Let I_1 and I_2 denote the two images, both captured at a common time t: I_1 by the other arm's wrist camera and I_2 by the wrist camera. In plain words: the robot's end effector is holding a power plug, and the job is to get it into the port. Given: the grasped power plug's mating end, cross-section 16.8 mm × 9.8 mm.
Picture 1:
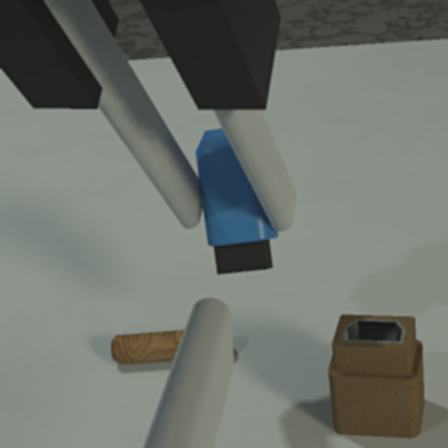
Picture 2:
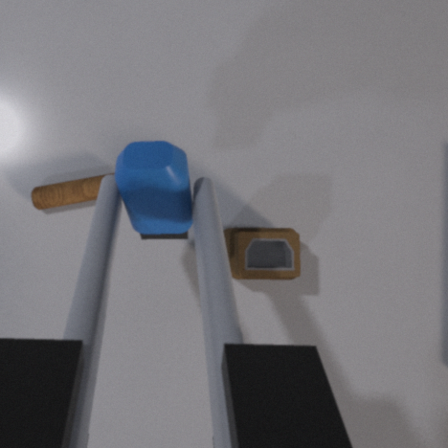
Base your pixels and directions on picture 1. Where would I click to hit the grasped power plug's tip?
(247, 270)

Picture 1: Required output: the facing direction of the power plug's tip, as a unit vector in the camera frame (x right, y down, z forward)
[0.12, 0.99, 0.09]

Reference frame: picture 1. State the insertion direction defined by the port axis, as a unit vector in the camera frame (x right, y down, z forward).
[0.06, 0.84, 0.54]

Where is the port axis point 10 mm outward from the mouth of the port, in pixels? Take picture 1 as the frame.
(372, 304)

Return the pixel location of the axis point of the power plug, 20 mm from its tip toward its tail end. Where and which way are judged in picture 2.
(158, 199)

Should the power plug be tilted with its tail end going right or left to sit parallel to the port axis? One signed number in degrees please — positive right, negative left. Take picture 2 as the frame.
7.3

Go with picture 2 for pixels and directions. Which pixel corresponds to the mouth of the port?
(269, 254)

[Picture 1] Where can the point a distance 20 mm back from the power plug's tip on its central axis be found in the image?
(239, 208)

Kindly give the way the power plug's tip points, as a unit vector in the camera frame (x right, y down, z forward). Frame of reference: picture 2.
[0.11, 0.56, 0.82]

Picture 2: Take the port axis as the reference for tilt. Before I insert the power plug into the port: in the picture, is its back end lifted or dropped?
Lifted

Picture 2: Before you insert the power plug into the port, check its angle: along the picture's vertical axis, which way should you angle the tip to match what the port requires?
Up

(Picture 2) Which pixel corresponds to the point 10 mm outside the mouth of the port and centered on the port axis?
(275, 255)

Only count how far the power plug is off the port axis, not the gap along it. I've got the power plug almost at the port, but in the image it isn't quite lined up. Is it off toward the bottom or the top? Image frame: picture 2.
top

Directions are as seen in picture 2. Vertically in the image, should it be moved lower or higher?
Lower

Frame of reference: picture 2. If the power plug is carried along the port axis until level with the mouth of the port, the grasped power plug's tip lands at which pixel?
(164, 228)

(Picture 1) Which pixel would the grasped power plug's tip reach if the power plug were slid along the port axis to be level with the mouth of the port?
(253, 309)

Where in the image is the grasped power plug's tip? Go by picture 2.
(165, 227)

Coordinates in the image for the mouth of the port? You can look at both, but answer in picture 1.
(374, 330)
